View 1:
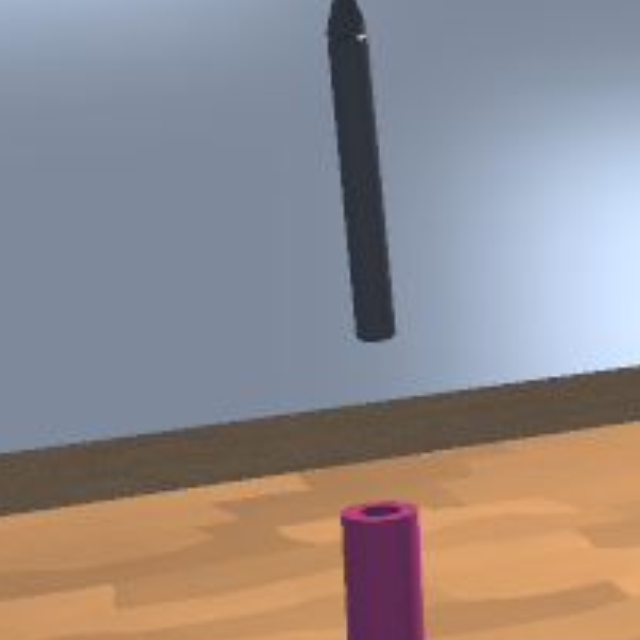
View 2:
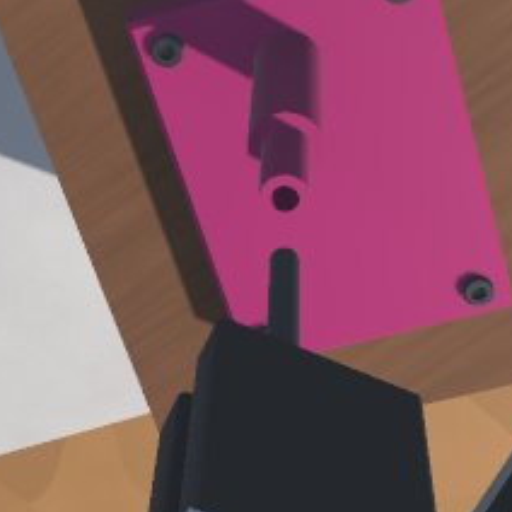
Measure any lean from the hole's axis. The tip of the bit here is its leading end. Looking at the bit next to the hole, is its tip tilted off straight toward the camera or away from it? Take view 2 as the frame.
Its tip is tilted off away from the camera.
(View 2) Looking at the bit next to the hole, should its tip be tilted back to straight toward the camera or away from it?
Its tip should be tilted back toward the camera.
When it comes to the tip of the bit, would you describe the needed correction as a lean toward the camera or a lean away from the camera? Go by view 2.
Toward
